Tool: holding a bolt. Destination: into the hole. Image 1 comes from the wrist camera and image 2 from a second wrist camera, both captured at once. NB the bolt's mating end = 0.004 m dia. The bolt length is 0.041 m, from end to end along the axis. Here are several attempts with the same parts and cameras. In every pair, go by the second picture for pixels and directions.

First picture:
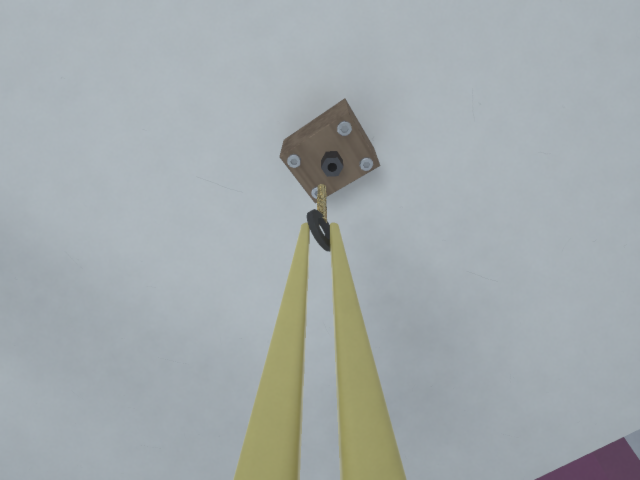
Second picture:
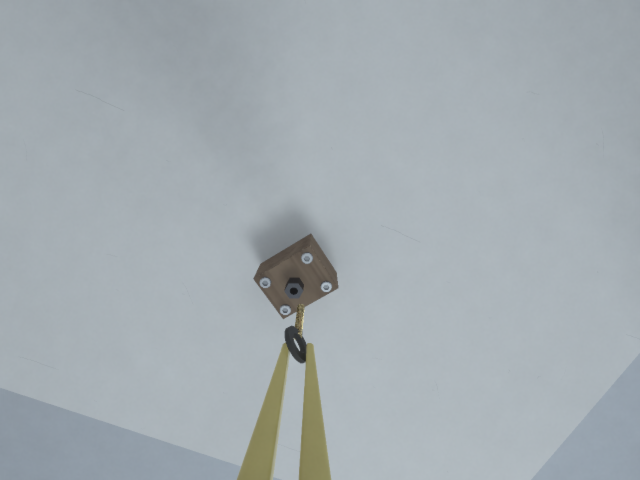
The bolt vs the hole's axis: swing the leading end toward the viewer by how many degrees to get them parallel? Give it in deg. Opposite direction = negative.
0
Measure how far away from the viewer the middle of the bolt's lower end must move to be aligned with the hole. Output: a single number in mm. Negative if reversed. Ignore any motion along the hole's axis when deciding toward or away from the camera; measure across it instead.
1.3
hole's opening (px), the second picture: [293, 291]
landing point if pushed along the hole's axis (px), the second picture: [302, 290]
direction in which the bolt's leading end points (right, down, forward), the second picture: [0.00, -0.30, 0.95]

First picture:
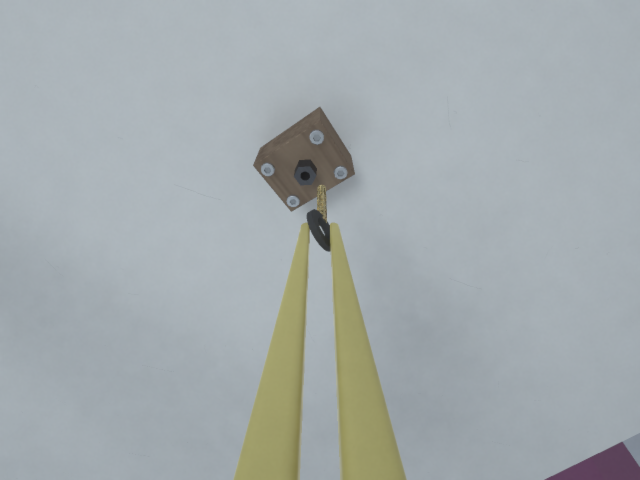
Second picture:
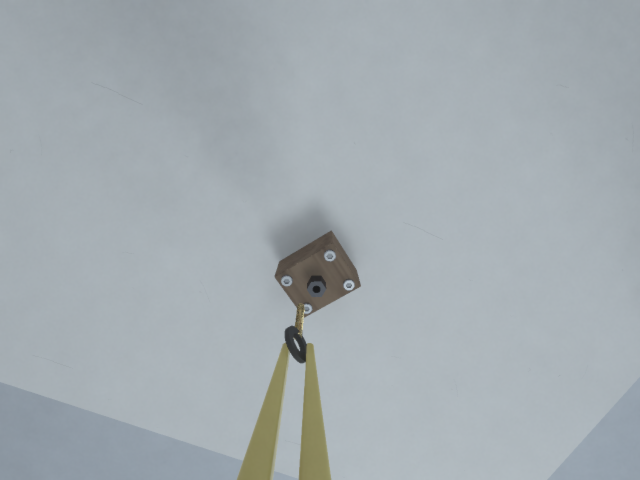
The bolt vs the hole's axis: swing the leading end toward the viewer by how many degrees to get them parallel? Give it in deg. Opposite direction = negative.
0
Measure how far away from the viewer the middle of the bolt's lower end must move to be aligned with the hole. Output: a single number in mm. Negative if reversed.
-2.1
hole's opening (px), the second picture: [316, 289]
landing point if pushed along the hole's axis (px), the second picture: [302, 291]
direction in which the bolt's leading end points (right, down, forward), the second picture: [0.00, -0.31, 0.95]

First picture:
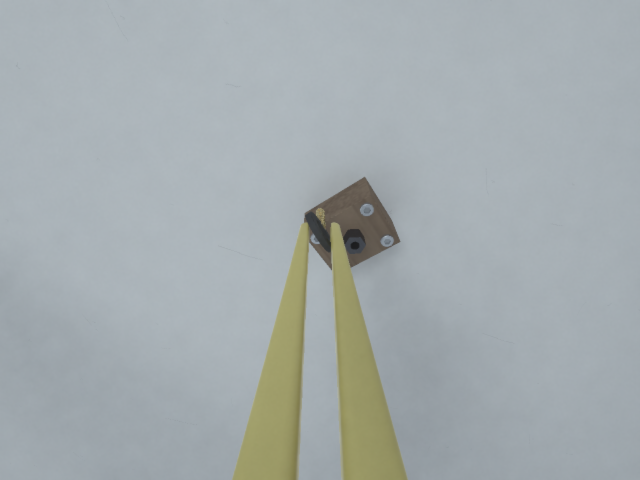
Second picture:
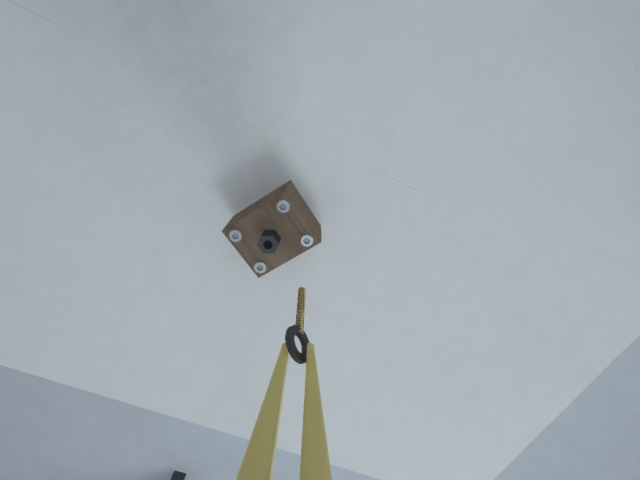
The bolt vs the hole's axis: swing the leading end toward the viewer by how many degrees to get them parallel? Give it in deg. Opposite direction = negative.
-14
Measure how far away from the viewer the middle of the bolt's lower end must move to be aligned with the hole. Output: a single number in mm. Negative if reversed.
-17.7
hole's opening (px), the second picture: [267, 244]
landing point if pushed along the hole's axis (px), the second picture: [302, 283]
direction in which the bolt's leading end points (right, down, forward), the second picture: [0.01, -0.60, 0.80]

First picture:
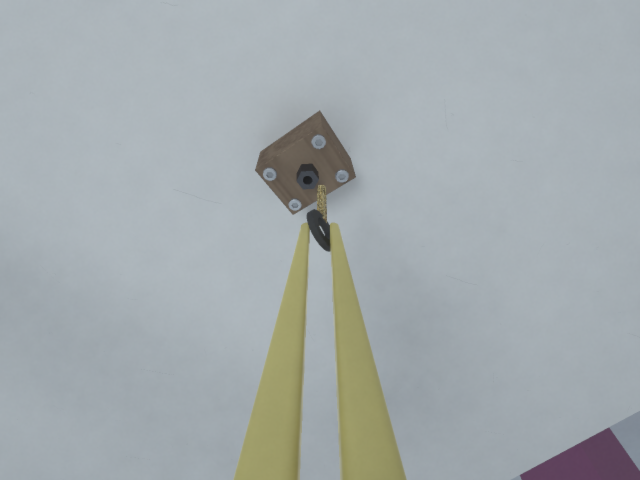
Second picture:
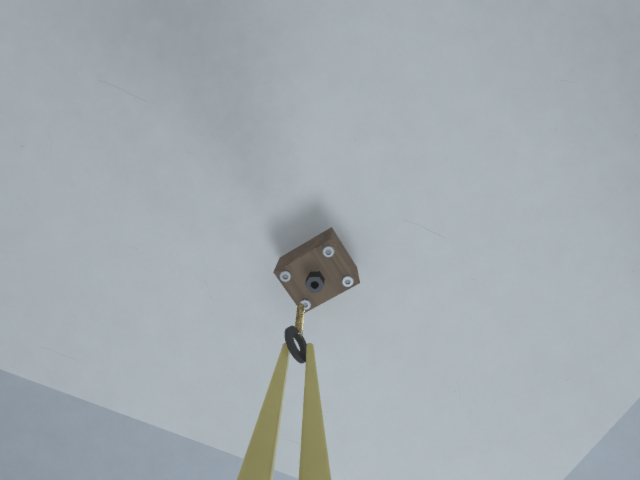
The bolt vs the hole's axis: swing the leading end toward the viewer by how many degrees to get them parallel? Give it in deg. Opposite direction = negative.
0
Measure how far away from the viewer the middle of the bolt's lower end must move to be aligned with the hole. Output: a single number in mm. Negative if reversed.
-5.1
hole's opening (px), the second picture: [314, 285]
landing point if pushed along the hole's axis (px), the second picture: [303, 291]
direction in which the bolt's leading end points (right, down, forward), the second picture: [0.00, -0.31, 0.95]

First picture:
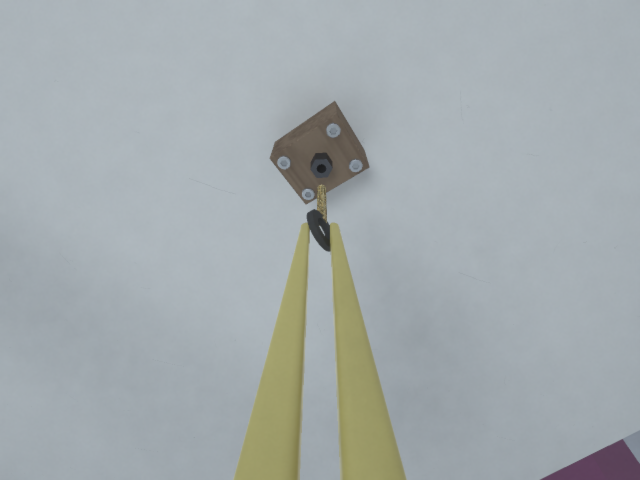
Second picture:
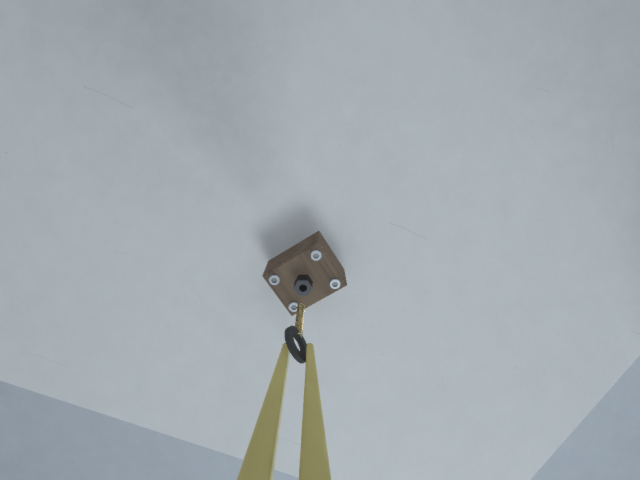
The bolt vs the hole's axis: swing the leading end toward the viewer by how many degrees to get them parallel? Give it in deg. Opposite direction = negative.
0
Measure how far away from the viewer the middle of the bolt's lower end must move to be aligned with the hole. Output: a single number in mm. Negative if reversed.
0.0
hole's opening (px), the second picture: [302, 288]
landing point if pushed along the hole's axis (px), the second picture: [302, 288]
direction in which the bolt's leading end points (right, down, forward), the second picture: [0.00, -0.31, 0.95]

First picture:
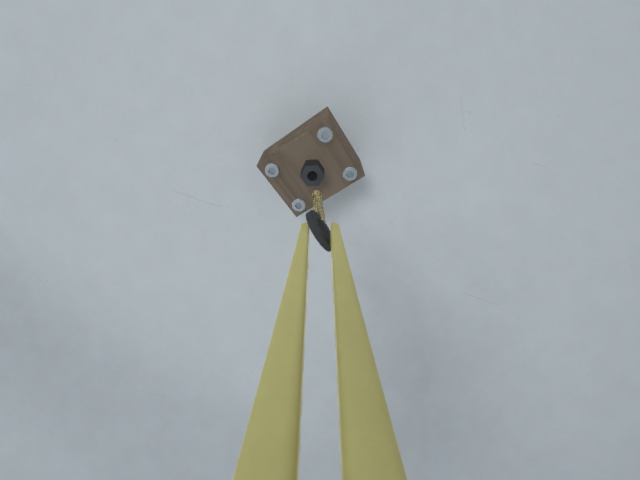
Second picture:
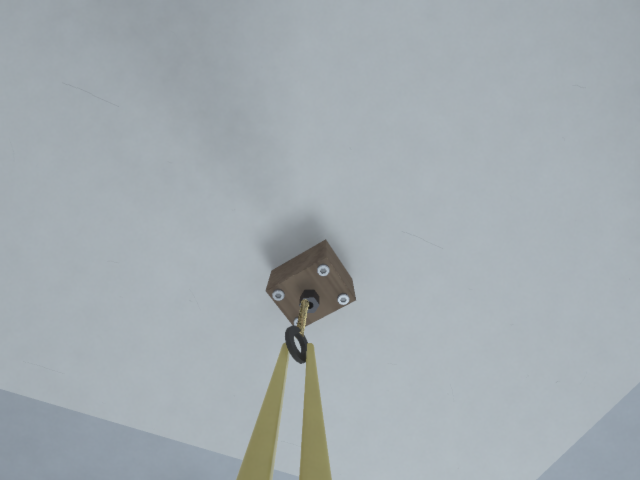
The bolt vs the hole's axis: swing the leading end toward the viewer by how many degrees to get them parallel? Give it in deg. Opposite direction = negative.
0
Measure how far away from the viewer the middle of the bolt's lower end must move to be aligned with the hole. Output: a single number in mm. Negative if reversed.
5.8
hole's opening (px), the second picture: [309, 305]
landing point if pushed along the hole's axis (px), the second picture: [305, 295]
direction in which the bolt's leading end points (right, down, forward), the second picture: [0.06, -0.37, 0.93]
